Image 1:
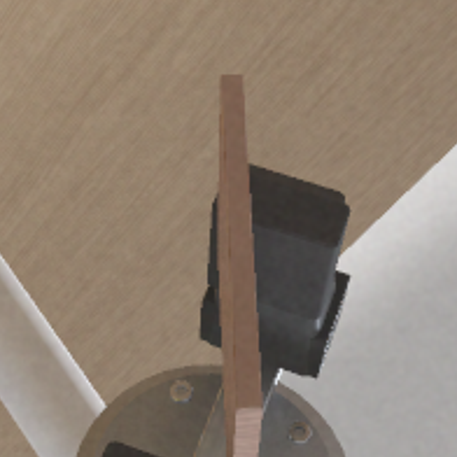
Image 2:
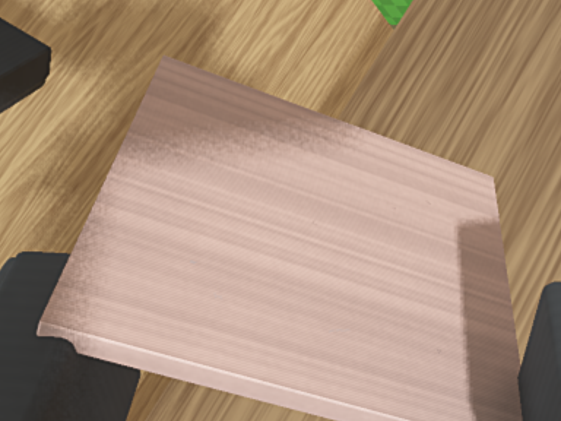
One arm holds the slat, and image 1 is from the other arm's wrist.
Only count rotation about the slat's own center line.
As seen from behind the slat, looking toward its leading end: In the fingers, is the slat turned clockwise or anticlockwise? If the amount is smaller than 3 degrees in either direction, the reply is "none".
Clockwise
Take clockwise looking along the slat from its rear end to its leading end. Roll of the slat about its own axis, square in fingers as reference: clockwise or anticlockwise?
Clockwise
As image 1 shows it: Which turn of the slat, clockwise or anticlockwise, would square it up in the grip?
Clockwise
